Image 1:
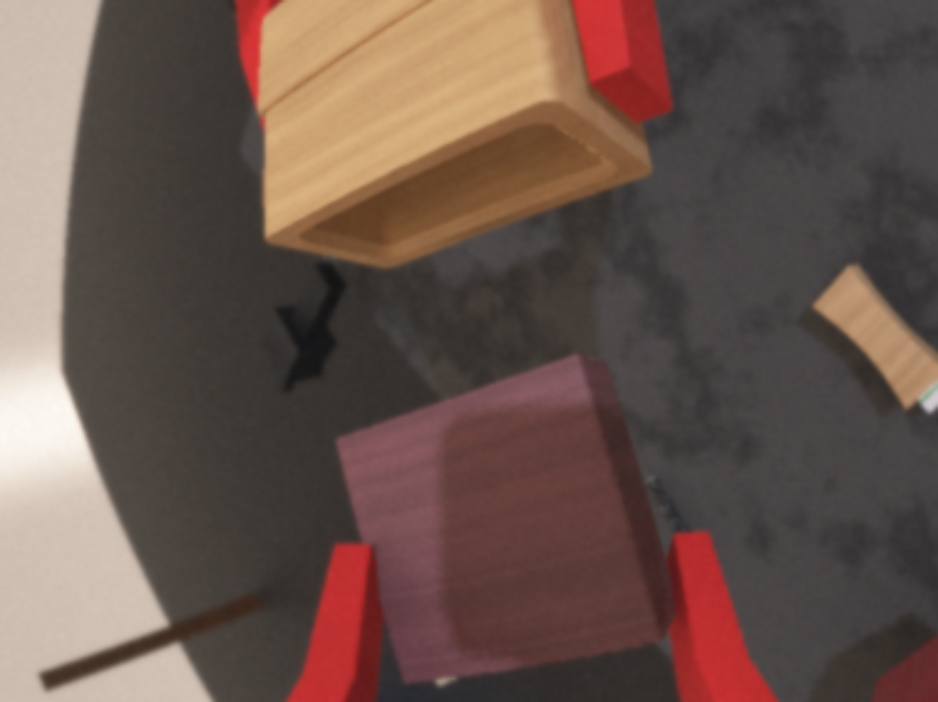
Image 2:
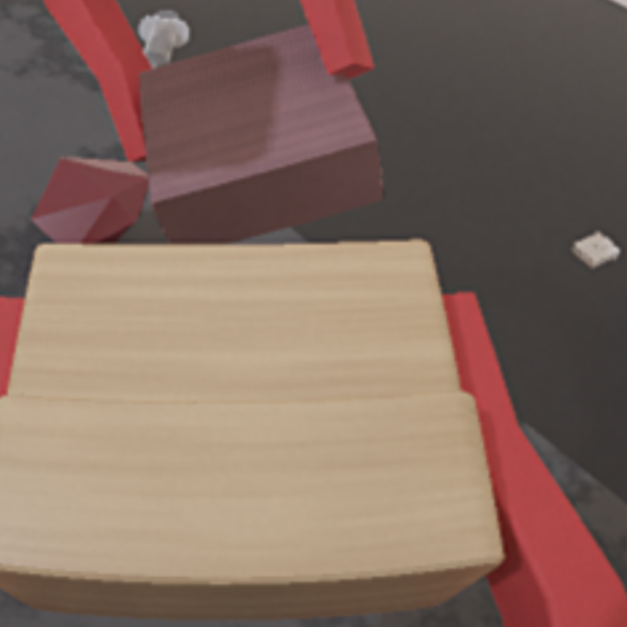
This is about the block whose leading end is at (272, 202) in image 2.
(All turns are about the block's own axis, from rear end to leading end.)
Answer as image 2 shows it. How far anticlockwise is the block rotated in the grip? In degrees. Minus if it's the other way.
-22
